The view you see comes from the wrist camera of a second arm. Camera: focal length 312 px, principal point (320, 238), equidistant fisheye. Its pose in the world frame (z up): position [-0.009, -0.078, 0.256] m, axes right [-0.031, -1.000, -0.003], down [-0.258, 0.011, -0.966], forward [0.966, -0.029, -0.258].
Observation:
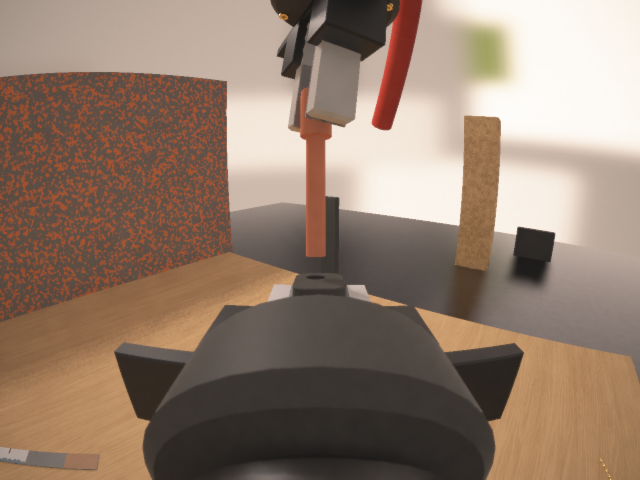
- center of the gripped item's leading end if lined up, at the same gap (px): (315, 255)
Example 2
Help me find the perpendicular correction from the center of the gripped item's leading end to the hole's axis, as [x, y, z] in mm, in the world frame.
[0.0, 0.0, 0.0]
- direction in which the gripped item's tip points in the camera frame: [0.00, 1.00, 0.08]
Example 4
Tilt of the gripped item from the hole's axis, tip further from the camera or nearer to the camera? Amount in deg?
0 degrees
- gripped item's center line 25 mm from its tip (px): (315, 192)
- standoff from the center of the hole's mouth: 8.7 mm
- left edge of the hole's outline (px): (305, 277)
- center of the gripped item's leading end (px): (315, 255)
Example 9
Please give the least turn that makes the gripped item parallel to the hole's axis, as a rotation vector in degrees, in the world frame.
[0, 0, 0]
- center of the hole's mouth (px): (315, 277)
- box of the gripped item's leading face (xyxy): [305, 254, 325, 257]
